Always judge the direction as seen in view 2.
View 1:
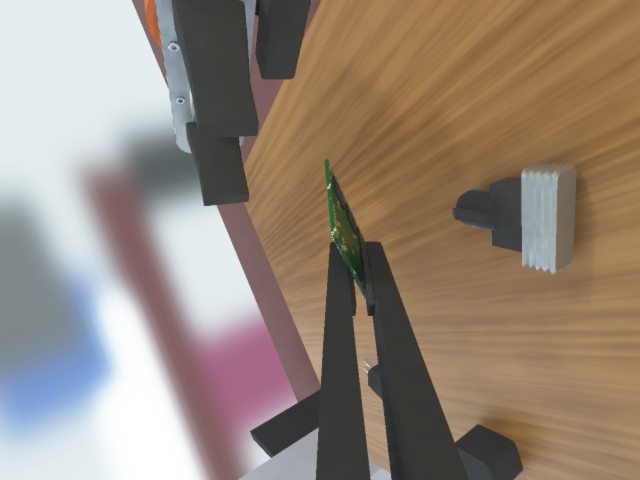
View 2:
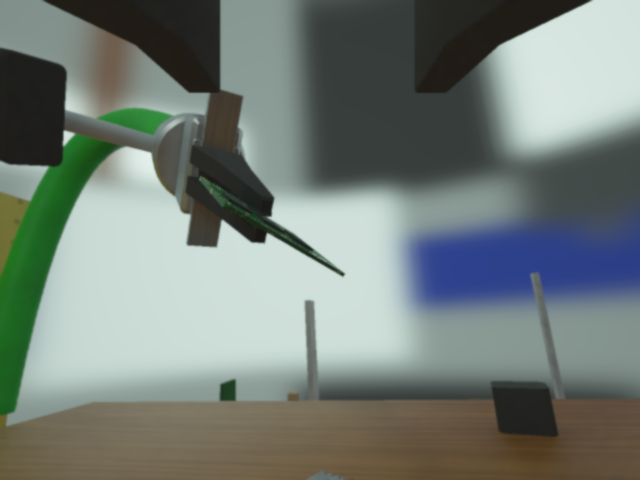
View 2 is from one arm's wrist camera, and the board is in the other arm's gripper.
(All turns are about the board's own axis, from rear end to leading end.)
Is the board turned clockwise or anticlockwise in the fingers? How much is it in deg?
Clockwise, 23°

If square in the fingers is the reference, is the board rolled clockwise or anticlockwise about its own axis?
Clockwise

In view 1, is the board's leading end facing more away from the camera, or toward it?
Away

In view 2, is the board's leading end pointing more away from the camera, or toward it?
Toward
